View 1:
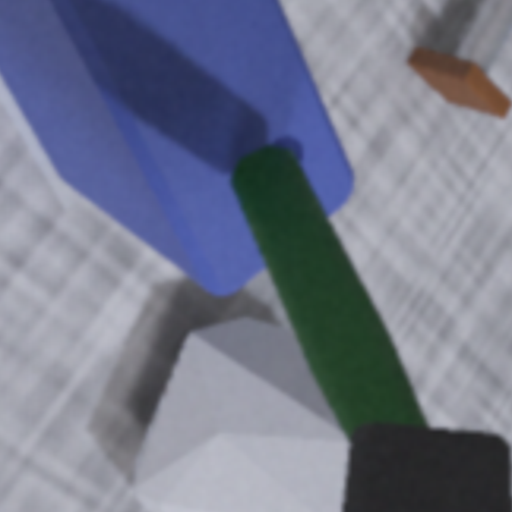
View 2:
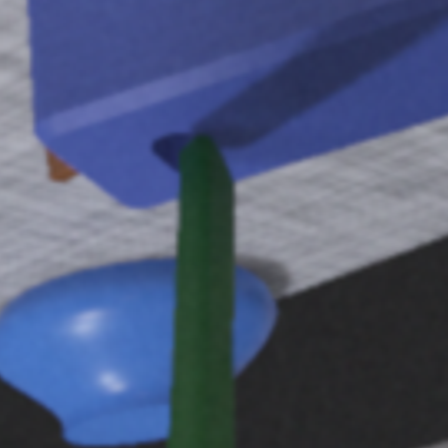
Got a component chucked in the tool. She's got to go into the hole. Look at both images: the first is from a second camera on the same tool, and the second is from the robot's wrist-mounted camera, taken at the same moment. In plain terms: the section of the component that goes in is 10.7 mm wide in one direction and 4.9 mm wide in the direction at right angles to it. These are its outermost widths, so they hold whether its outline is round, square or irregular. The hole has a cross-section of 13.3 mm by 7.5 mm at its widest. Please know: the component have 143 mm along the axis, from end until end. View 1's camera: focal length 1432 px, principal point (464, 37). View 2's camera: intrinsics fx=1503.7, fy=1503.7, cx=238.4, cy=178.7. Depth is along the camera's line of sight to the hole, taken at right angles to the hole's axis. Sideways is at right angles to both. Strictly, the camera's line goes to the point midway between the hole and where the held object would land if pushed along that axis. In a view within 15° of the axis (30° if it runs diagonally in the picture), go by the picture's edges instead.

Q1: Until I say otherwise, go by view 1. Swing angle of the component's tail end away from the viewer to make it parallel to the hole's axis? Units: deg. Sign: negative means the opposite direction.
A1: 12
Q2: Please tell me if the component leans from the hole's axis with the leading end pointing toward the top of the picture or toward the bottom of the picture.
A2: Up
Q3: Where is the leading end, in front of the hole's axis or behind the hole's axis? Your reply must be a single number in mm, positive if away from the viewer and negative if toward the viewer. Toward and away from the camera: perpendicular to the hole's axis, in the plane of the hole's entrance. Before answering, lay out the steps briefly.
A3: View 1: leading end at (257, 158), hole at (269, 169)
View 2: leading end at (208, 150), hole at (186, 154)
Let g be the gap along the axis, d the offset away from view 1's camera, and s the offset downward in view 1
s ≈ -0.6 mm
In view 1 it looks -2.4 mm out along the axis: 0.63 g + 0.77 d = -2.4
In view 2 it looks -0.2 mm out along the axis: 0.88 g + 0.37 d - 0.31 s = -0.2
Solving: g = 1.3 mm, d = -4.2 mm
So: -4.2
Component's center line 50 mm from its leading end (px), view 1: (349, 349)
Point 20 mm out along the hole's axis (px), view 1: (344, 214)
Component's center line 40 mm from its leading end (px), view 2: (203, 375)
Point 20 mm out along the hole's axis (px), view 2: (200, 284)
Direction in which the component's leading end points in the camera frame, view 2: [0.00, -0.69, 0.73]
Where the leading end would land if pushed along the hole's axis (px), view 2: (207, 142)
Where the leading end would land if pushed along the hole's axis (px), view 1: (253, 155)
